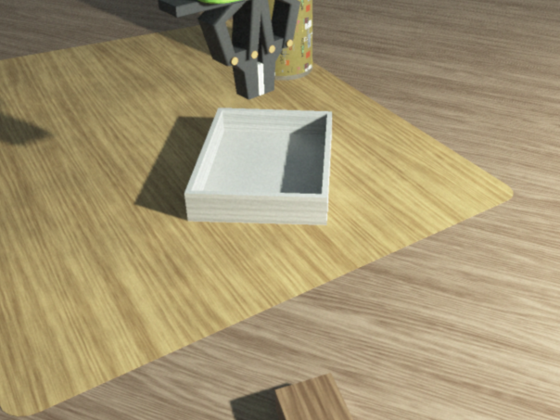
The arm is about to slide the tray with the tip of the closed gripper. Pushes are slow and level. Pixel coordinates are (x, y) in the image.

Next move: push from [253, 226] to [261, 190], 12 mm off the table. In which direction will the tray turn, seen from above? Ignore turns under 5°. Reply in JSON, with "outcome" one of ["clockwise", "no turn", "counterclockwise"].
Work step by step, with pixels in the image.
In the image, it goes mostly up.
The center of mass is at [267, 165]. Projected to the push's height, it's at [267, 160].
The push's line passes through the center of mass.
Pushing up, through the center of mass, slides it with almost no turn.
Answer: {"outcome": "no turn"}
